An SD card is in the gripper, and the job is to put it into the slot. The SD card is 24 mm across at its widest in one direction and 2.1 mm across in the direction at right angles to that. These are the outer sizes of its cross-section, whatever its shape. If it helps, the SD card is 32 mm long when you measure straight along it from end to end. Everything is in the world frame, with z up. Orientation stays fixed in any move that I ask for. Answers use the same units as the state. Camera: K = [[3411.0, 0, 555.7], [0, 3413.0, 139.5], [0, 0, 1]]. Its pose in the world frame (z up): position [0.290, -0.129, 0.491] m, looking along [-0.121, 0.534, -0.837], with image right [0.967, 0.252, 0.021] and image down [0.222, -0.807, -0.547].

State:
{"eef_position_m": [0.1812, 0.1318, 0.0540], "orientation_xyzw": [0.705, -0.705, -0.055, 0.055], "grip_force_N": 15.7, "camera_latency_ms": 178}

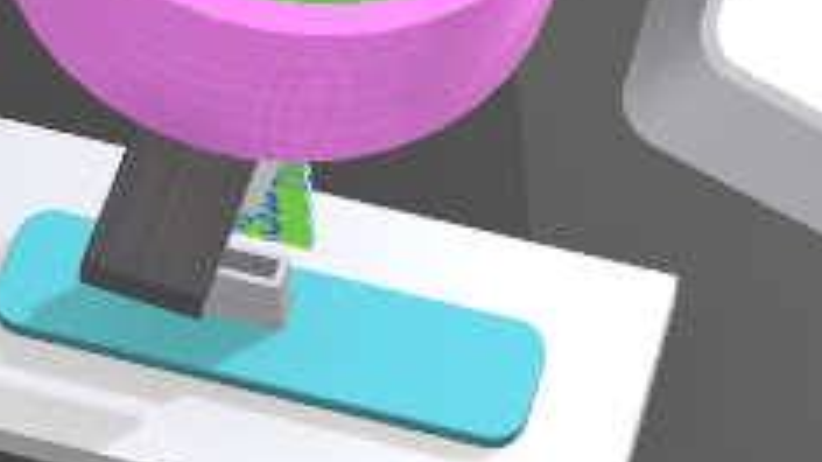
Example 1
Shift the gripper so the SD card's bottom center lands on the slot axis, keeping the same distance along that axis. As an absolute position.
[0.1741, 0.1309, 0.0540]
